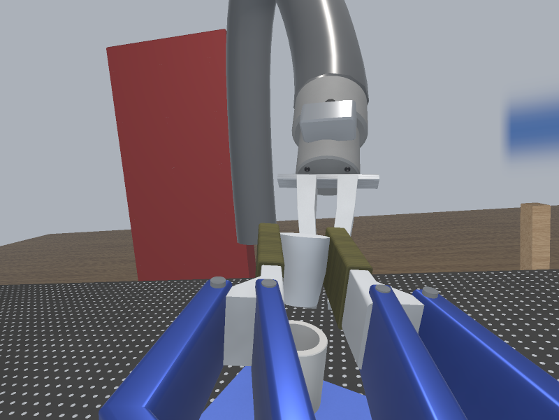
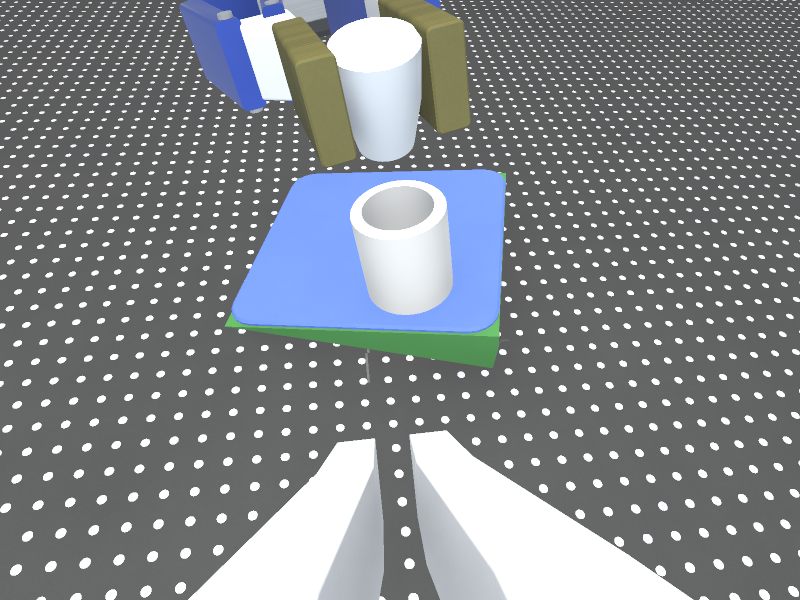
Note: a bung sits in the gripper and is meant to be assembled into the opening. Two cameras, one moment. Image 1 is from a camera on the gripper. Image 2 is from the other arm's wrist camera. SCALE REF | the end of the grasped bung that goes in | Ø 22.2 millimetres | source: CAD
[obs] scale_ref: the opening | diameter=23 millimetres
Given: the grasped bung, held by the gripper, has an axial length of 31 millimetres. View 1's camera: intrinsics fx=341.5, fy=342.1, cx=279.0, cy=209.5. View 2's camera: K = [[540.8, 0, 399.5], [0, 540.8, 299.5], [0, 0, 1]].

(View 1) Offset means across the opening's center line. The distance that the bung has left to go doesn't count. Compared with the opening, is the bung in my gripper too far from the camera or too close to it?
It's too close to the camera.

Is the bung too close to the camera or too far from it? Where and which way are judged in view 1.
Too close

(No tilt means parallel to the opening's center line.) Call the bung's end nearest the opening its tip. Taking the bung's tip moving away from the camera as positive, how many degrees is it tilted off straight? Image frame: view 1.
-11°

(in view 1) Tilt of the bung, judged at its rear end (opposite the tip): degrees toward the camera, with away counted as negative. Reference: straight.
-11°

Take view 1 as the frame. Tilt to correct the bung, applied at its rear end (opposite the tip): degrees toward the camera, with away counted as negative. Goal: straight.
11°
